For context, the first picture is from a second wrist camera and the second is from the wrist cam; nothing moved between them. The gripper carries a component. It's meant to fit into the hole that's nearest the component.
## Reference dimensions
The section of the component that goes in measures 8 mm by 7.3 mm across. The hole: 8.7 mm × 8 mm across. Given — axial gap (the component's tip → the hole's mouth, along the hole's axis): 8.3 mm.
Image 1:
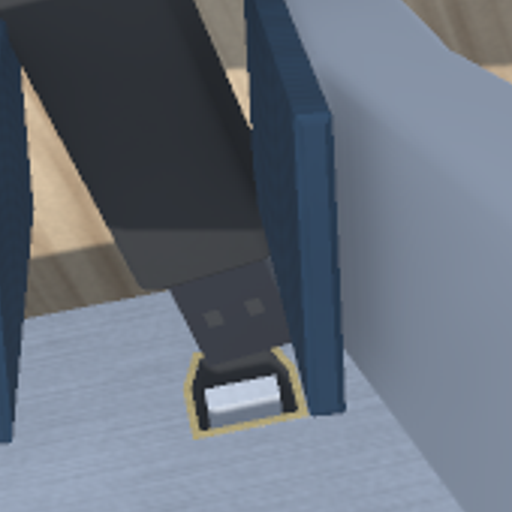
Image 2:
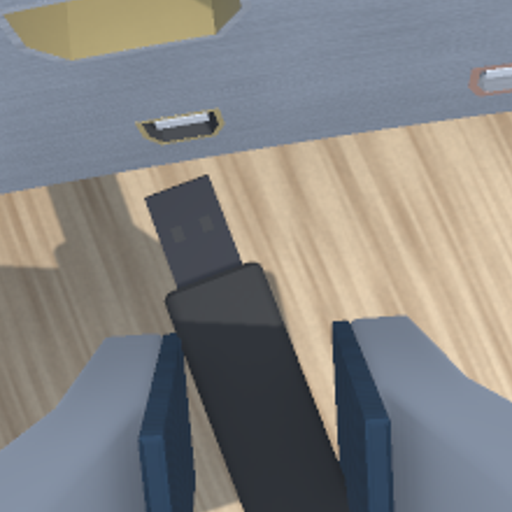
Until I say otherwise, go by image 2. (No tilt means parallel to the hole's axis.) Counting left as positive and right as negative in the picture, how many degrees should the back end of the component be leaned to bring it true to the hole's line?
12.8°
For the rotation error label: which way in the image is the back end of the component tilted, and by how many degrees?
Right, 12.8°
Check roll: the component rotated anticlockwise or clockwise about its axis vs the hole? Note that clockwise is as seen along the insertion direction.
clockwise
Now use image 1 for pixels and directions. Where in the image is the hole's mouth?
(241, 385)
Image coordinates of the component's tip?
(251, 322)
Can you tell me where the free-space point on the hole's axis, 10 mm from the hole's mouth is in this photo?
(230, 309)
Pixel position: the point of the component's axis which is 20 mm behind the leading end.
(173, 162)
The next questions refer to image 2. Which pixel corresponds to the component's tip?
(178, 193)
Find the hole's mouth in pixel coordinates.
(182, 128)
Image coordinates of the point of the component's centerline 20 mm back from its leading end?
(236, 348)
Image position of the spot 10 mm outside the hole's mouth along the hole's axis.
(192, 206)
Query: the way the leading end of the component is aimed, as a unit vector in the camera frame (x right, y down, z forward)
[-0.37, -0.92, 0.12]
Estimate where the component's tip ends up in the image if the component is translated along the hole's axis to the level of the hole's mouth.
(170, 129)
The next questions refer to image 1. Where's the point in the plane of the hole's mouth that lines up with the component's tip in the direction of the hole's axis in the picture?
(258, 385)
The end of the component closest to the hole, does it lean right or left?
It leans right.
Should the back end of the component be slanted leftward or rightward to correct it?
It should be slanted rightward.
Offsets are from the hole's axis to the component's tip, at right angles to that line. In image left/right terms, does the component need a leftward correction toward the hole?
Yes
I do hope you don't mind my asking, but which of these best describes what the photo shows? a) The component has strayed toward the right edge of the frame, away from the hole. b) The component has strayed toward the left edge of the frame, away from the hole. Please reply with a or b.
a
